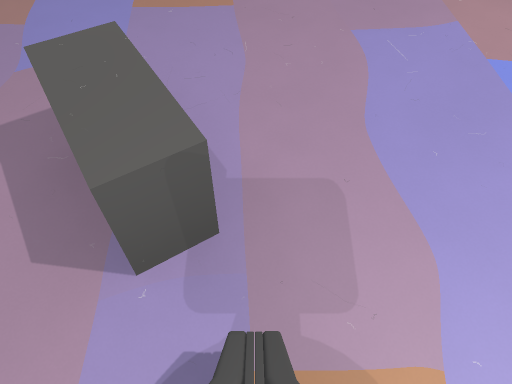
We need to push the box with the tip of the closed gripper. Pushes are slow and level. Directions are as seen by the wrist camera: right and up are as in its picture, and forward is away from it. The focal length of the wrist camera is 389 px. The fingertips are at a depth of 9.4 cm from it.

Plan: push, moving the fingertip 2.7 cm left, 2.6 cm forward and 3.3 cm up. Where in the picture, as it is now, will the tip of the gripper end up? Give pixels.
(168, 226)

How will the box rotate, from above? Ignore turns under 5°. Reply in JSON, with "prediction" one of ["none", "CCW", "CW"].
{"prediction": "none"}
